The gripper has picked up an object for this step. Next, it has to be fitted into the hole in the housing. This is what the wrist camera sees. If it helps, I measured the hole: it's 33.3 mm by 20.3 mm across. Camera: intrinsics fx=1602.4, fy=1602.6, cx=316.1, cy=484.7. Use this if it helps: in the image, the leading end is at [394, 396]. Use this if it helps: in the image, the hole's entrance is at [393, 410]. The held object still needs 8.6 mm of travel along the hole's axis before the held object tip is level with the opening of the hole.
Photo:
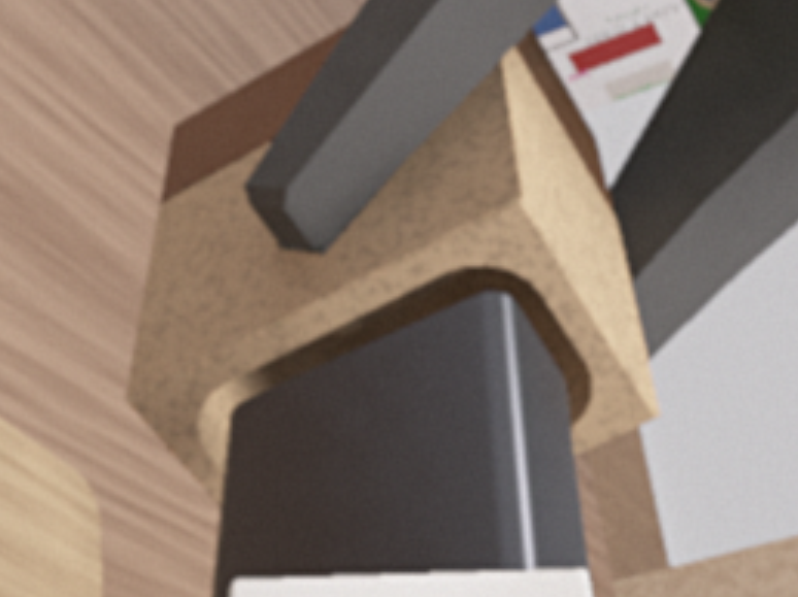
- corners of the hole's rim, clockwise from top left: [170, 411], [507, 240], [617, 410], [296, 554]
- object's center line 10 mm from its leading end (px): [395, 482]
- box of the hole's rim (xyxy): [170, 240, 617, 554]
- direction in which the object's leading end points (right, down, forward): [0.03, -0.69, 0.72]
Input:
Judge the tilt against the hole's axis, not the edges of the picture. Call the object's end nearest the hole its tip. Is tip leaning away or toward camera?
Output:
toward
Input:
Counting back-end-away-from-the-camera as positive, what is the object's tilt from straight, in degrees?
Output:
3 degrees
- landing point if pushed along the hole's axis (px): [393, 334]
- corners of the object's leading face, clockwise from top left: [232, 407], [498, 288], [560, 385], [303, 492]
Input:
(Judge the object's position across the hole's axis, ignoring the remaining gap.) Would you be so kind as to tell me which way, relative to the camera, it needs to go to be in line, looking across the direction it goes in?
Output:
Away from the camera
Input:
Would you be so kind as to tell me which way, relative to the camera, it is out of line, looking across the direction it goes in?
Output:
Toward the camera
